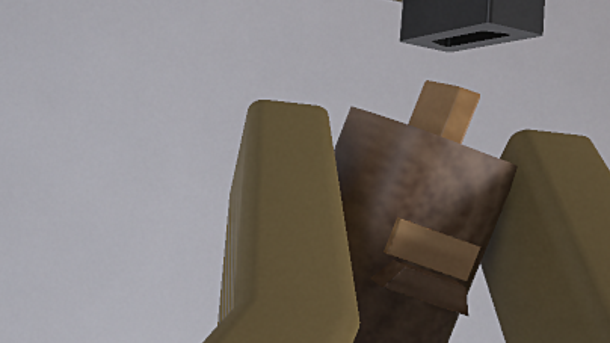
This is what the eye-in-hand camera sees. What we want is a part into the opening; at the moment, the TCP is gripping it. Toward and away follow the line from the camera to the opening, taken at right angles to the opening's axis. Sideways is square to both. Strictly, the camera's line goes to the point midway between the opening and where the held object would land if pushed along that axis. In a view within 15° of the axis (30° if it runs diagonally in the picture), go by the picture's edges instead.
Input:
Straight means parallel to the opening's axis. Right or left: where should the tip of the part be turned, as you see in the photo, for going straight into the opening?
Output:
left

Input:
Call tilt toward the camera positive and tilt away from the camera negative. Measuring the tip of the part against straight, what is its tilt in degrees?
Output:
+4.7°

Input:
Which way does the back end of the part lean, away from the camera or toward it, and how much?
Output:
Away from the camera, 4.7 degrees.

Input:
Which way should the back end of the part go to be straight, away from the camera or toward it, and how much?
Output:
Toward the camera, 4.7 degrees.

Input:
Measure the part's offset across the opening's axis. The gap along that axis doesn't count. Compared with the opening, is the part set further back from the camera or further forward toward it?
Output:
Further forward

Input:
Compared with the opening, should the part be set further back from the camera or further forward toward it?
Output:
Further back

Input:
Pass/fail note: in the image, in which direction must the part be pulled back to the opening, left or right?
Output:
Right

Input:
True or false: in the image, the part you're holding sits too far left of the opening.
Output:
True

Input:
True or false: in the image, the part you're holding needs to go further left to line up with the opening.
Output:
False
